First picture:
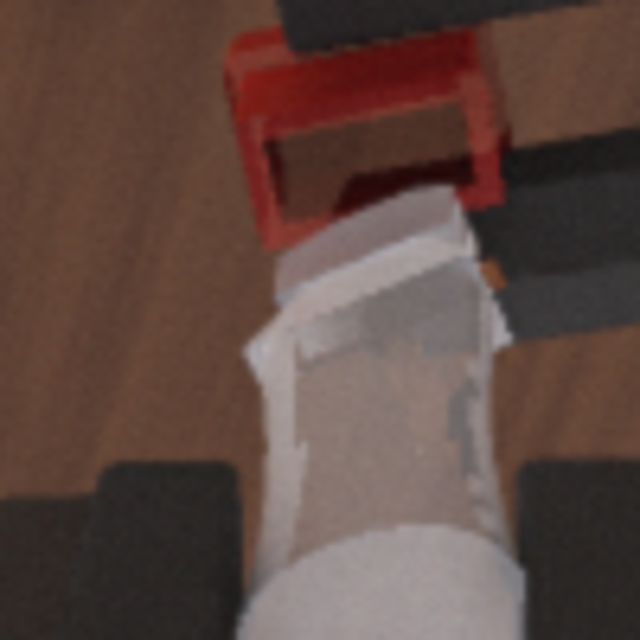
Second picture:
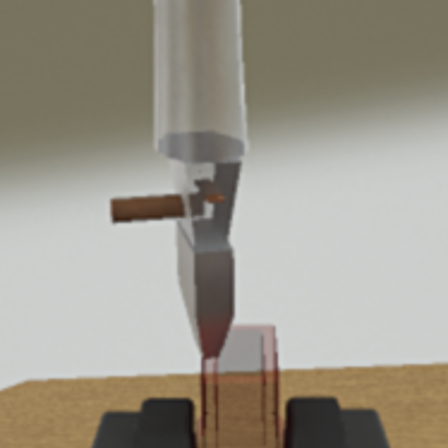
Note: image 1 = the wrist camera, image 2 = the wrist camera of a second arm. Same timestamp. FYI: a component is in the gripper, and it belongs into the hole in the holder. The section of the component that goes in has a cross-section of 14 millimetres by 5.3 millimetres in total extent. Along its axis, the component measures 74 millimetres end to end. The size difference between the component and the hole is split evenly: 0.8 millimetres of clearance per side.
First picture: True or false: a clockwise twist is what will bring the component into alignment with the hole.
True
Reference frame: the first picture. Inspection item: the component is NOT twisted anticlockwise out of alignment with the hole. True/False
False
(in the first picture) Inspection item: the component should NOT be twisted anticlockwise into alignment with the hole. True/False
True
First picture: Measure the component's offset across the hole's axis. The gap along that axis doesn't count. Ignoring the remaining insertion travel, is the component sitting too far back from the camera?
Yes.
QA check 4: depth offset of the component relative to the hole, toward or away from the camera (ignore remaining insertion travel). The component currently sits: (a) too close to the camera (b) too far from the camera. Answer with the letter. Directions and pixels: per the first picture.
b
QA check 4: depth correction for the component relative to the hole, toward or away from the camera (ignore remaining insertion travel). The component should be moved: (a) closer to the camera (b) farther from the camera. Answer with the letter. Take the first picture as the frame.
a
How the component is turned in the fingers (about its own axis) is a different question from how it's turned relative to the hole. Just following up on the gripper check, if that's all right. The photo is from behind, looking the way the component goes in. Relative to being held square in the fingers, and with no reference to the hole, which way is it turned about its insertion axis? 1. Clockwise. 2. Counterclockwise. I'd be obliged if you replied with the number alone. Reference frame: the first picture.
2
